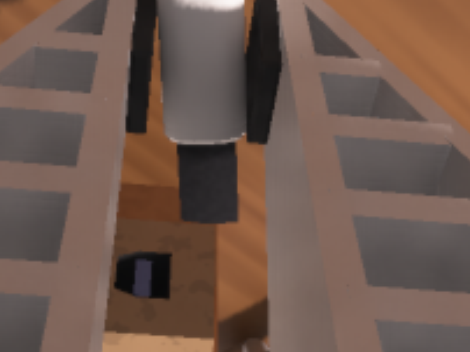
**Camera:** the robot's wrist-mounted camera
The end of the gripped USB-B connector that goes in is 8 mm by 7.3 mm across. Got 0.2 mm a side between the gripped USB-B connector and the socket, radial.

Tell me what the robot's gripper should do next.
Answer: Tilt the gripped USB-B connector's rear end 9.1 deg right and 18.4 deg toward the camera, pivoting on its tip. Shift the gripped USB-B connector 7.8 mm left and 0.6 mm away from the camera. Then slide it straight in.
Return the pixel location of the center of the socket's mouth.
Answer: (143, 273)
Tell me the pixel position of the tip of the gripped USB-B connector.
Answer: (209, 210)
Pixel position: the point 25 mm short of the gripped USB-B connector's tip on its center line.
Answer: (201, 23)
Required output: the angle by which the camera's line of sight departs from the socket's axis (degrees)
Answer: 41.5 deg
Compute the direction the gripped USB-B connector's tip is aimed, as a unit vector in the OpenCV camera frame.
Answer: [0.03, 0.95, 0.32]
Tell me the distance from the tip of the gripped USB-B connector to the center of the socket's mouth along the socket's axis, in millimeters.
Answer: 14.2 mm
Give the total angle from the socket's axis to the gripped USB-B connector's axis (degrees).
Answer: 20.5 deg
